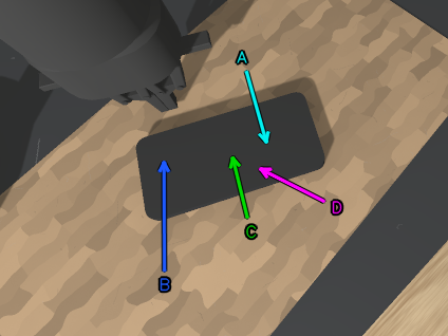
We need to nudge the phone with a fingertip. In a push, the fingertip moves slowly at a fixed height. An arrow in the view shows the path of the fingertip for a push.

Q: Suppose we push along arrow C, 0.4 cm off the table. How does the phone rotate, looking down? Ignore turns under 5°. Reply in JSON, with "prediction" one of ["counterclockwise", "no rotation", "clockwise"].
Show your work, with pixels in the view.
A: The push goes from (247, 217) to (232, 158).
In the view, it goes mostly up.
The center of mass is at (231, 153).
The push's line passes through the center of mass.
Pushing up, through the center of mass, slides it with almost no turn.
Answer: {"prediction": "no rotation"}
